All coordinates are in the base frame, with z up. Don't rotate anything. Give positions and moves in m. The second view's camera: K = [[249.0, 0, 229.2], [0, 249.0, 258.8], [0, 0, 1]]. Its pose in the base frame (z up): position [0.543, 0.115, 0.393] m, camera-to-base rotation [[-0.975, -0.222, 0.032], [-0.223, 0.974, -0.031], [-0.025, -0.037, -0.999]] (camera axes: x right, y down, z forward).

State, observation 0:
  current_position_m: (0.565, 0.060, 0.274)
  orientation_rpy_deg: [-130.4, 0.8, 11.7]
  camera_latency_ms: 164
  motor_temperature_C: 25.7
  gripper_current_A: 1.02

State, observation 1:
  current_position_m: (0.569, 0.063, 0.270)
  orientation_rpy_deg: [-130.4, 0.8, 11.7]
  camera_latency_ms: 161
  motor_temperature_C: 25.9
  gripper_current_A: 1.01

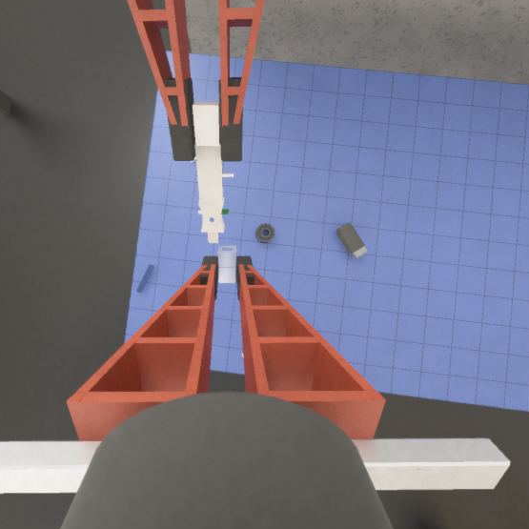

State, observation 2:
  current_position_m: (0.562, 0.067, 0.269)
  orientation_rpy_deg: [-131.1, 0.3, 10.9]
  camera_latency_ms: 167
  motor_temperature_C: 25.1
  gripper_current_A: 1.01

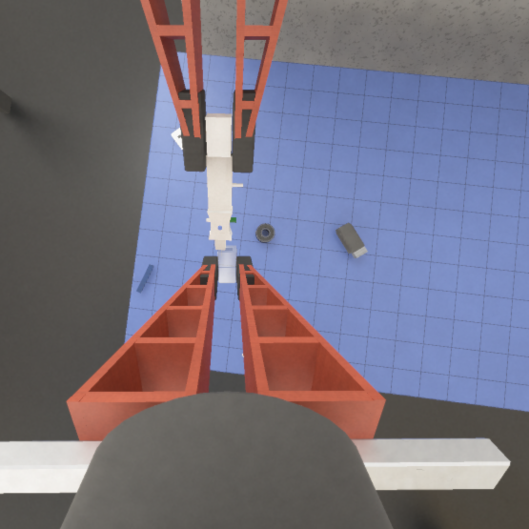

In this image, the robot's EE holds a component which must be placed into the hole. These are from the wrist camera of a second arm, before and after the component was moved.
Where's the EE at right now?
(0.562, 0.067, 0.269)
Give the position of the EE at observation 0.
(0.565, 0.060, 0.274)
